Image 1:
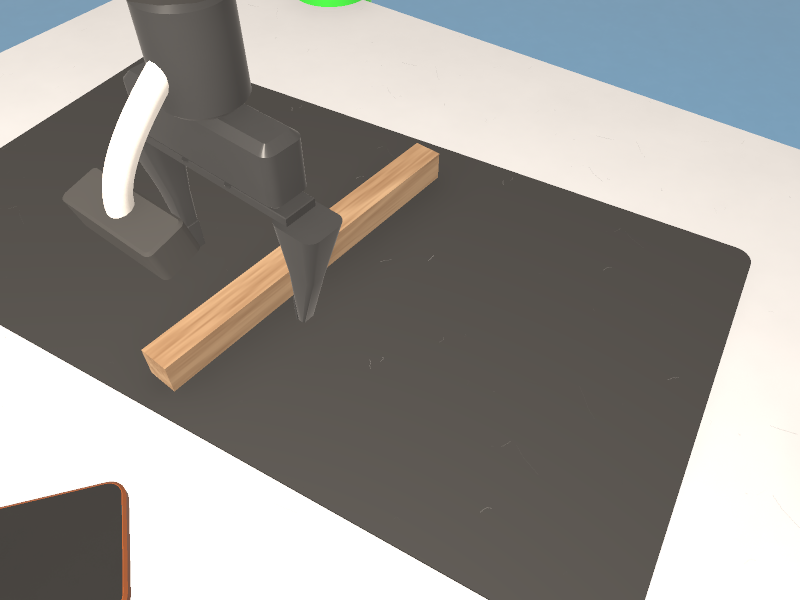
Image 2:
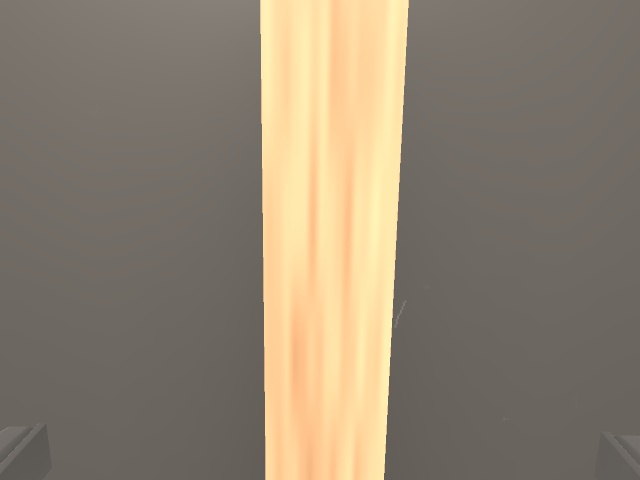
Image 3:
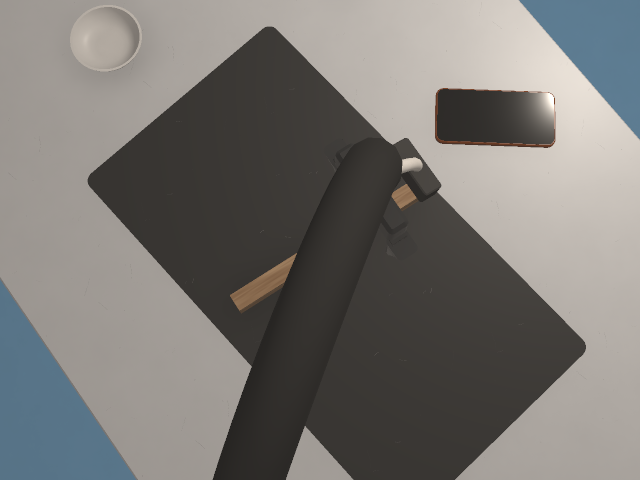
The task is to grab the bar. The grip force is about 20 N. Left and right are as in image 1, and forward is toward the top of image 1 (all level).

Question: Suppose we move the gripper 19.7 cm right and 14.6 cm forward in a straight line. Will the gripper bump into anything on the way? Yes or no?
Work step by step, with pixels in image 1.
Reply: Path of the gripper's tip: (248, 279) to (527, 143)
Height above the table: 2.9 cm to 3.0 cm
Nothing is in the way.
Answer: No
